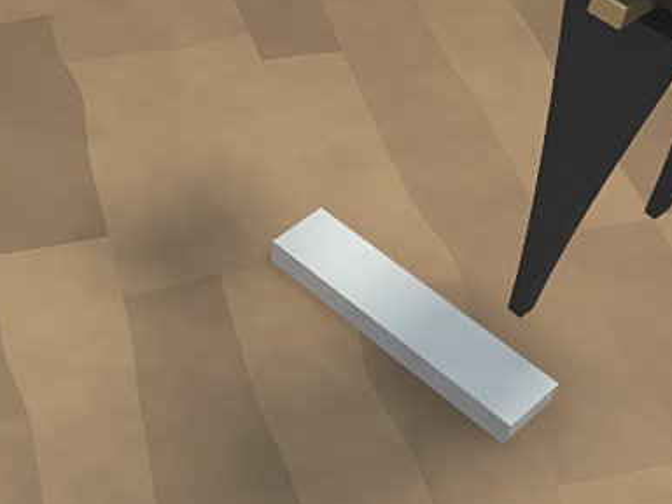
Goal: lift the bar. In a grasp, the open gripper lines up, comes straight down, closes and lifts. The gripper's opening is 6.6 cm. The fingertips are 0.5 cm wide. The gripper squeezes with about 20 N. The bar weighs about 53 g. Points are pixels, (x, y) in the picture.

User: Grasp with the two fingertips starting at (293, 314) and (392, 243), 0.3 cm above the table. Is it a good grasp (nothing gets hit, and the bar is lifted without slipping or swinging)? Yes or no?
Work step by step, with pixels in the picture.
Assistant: Way in: clear.
The fingers overlap it by 1.1 cm from their tips.
Width at the pads: 3.1 cm
Once gripped, the pads press on it head-on.
Weight: about 53 g
Center of mass: (406, 318), 3.7 cm horizontally from the middle of where it's gripped
The pads can hold that.
Answer: Yes
